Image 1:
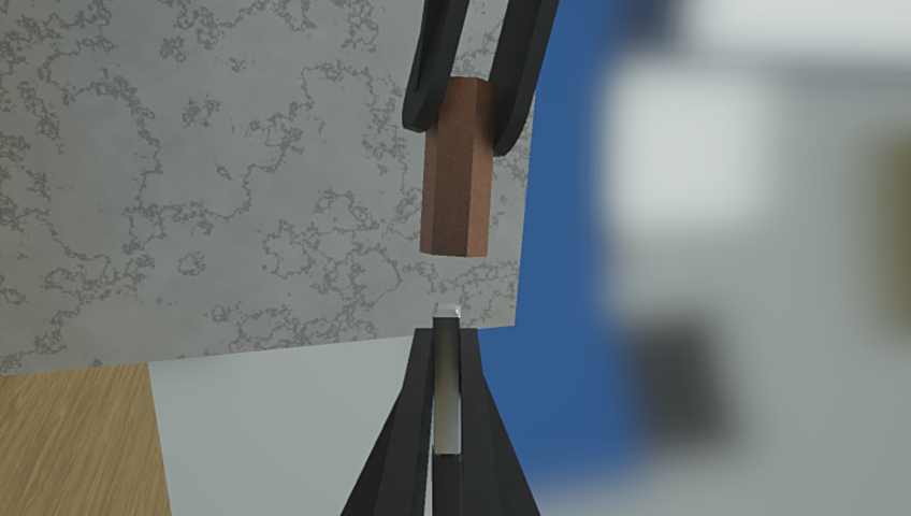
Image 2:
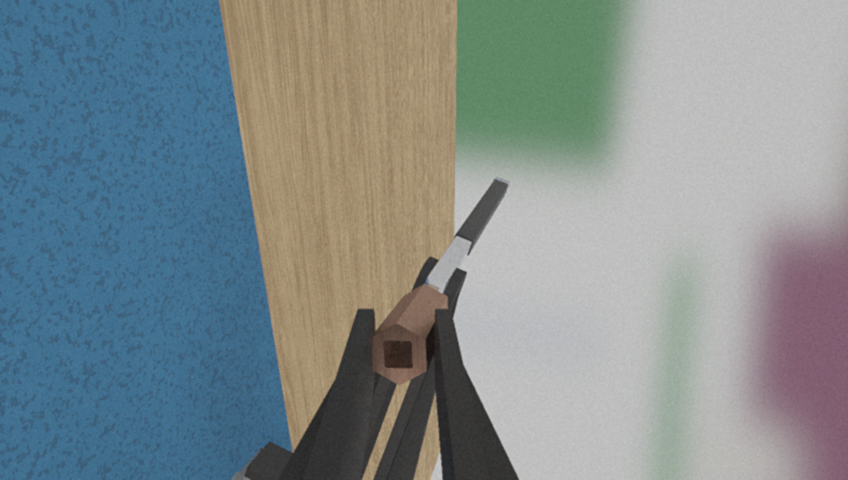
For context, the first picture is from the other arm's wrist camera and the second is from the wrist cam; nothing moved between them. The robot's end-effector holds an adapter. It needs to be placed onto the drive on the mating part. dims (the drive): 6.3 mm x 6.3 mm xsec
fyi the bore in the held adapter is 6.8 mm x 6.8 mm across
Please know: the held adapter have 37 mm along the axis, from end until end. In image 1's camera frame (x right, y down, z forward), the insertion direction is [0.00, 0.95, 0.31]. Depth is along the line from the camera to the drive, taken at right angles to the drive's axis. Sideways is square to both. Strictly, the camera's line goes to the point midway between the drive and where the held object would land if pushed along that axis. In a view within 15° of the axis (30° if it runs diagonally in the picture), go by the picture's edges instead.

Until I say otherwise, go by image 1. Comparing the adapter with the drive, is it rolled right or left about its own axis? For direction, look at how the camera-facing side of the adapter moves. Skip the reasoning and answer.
right
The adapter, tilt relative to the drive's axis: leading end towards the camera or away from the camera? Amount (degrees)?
14.2 degrees towards
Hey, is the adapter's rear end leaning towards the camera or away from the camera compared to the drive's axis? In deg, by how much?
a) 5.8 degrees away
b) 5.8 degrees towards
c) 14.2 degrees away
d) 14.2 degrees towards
c
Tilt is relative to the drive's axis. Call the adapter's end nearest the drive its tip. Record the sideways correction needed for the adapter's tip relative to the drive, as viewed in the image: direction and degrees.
Right, 3.4°
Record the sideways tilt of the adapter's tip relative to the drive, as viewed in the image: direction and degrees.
Left, 3.4°
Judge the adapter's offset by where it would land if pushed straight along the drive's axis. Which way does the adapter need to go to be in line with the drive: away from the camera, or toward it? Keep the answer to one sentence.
It needs to go toward the camera.
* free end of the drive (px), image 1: (446, 306)
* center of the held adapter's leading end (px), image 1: (452, 254)
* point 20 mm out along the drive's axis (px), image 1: (445, 220)
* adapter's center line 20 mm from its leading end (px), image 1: (458, 164)
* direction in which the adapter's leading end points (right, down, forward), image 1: [-0.06, 1.00, 0.06]
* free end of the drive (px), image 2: (432, 290)
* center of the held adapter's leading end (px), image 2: (425, 308)
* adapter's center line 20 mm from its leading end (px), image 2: (412, 330)
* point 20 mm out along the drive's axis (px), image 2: (411, 321)
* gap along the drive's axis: 0.012 m
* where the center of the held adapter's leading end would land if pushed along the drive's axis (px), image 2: (437, 290)
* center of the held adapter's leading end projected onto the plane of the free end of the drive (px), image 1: (453, 305)
